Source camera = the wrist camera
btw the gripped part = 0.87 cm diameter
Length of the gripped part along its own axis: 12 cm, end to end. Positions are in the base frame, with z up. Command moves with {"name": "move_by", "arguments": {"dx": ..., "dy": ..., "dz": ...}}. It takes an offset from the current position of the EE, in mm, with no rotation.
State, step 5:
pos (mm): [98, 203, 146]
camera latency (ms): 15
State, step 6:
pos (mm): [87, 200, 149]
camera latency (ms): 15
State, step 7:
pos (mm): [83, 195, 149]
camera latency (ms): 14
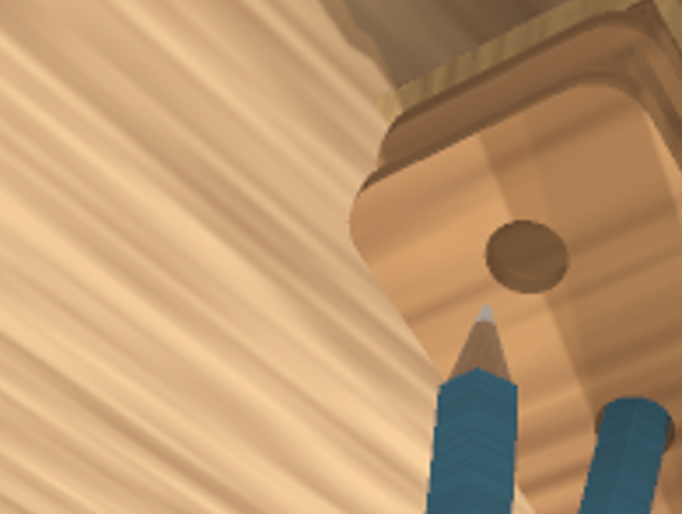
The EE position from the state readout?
[83, 195, 149]
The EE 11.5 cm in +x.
{"name": "move_by", "arguments": {"dx": 115, "dy": 0, "dz": 0}}
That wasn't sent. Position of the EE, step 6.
[87, 200, 149]
